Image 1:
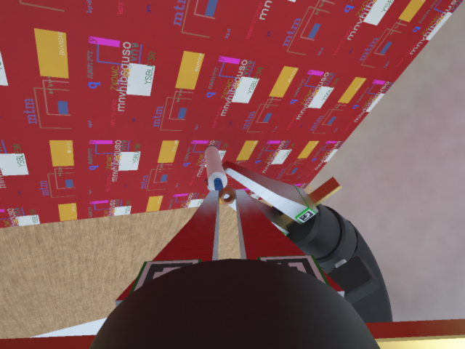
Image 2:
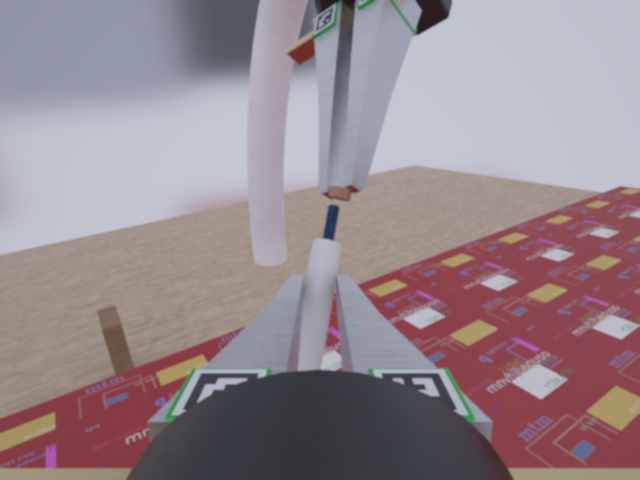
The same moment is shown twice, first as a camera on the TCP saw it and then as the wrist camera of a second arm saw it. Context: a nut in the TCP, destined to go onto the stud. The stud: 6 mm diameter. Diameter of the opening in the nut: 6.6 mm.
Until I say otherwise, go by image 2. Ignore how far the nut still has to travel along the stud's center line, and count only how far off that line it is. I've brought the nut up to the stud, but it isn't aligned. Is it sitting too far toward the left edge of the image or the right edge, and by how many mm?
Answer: The right edge, 1.7 mm
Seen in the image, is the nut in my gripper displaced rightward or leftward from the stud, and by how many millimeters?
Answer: Rightward, 1.7 mm
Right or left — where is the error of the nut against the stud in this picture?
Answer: Right
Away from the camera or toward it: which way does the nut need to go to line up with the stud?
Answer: away
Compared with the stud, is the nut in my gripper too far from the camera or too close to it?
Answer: It's too close to the camera.
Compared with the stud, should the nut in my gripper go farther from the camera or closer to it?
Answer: It should go farther from the camera.
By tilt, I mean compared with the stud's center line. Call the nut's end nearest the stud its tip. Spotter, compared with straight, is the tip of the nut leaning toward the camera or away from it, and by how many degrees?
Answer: Away from the camera, 14°
